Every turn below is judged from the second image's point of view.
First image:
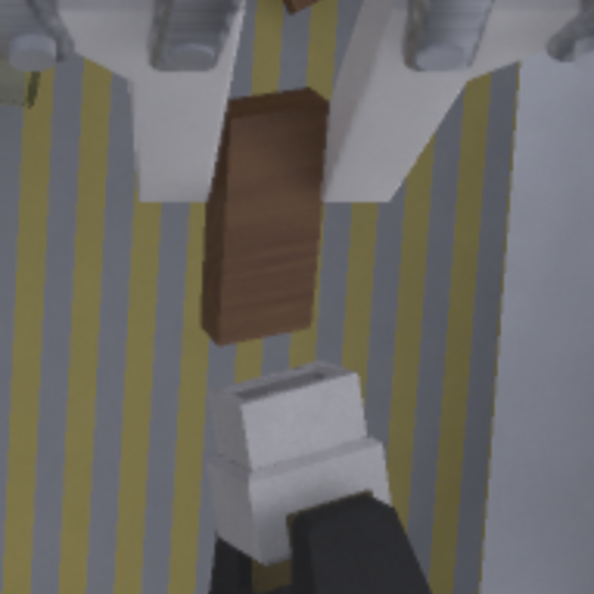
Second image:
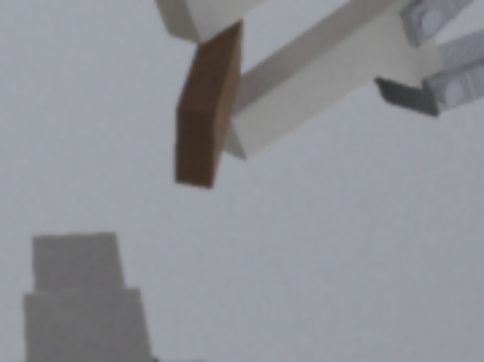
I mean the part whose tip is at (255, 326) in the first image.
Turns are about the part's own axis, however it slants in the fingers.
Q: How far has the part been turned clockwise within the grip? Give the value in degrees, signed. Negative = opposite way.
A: 20.9

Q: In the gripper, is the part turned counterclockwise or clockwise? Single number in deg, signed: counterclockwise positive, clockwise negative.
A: -20.9
